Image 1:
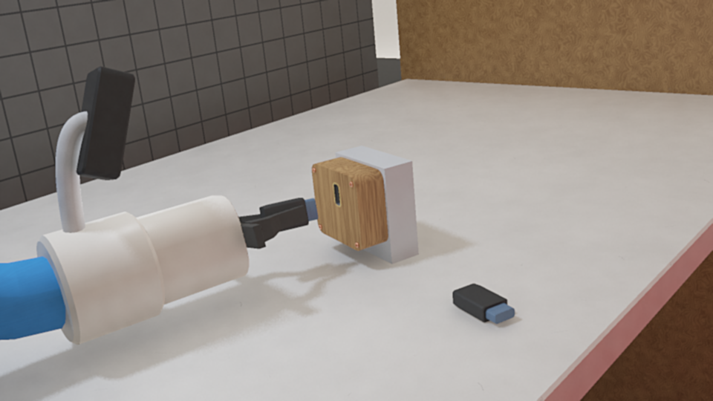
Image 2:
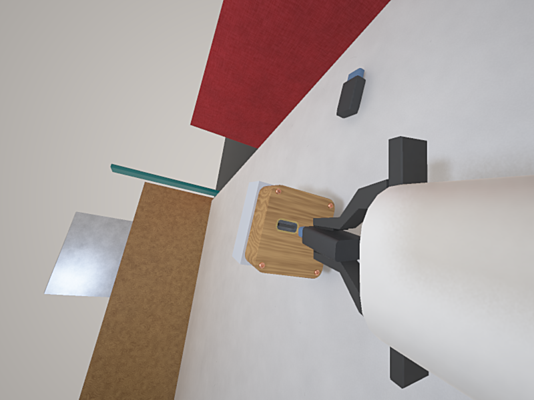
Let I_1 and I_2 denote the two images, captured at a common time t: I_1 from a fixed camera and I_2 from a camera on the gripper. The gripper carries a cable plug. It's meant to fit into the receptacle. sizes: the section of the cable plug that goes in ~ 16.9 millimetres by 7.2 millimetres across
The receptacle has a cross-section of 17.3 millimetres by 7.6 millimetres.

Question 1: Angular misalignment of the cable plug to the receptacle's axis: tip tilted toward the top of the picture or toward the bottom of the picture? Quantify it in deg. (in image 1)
down, 3.3°
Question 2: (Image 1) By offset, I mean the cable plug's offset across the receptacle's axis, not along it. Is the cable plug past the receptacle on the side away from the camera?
Yes
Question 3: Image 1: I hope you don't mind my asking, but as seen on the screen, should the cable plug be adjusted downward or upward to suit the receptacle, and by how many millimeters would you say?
Upward, 6 mm
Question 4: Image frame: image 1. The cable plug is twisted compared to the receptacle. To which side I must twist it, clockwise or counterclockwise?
Clockwise
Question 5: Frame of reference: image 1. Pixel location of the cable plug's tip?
(315, 208)
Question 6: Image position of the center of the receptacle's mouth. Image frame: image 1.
(336, 194)
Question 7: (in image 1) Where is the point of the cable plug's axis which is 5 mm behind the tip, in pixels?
(309, 210)
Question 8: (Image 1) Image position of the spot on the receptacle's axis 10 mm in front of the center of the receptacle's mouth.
(326, 197)
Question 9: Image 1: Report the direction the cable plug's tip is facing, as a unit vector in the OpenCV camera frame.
[0.88, -0.20, 0.43]
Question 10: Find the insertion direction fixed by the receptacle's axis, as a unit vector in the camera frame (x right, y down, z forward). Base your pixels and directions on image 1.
[0.83, -0.25, 0.50]
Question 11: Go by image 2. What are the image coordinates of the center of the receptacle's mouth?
(287, 226)
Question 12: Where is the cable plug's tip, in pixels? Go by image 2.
(309, 231)
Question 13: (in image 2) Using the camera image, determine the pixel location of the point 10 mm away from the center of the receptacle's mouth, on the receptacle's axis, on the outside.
(294, 228)
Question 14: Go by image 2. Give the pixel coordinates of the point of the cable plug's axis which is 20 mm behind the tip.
(326, 238)
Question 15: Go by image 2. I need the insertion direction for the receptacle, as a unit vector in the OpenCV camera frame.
[-0.39, -0.02, 0.92]
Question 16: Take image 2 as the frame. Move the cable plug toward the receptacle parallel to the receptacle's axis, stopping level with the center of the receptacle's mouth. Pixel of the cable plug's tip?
(294, 227)
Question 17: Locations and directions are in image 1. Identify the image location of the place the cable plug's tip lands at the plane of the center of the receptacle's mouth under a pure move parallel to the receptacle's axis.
(337, 201)
